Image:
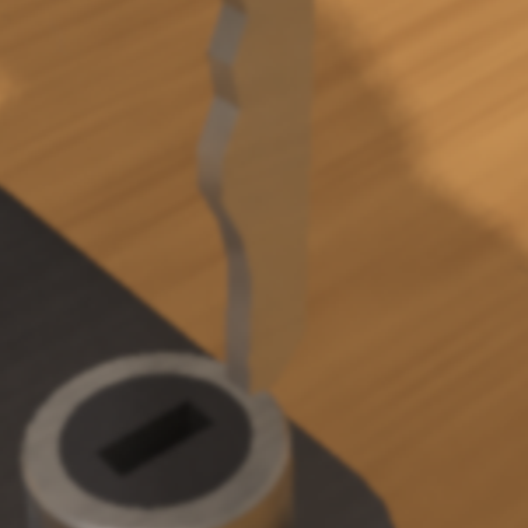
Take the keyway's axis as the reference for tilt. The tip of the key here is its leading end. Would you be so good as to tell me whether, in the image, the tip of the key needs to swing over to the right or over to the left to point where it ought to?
It needs to swing 4° over to the right.
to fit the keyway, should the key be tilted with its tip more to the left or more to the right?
right
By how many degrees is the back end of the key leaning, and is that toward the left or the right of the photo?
4°, toward the right.
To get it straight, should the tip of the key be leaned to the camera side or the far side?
Lean it 7° to the far side.
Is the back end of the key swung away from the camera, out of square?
Yes
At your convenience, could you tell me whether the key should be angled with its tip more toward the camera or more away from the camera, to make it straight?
Away
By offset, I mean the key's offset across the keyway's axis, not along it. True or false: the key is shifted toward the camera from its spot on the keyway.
True
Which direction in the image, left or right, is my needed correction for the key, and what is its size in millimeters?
Left, 7 mm
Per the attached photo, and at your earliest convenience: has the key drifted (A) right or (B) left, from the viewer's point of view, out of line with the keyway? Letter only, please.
A
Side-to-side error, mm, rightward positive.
7 mm
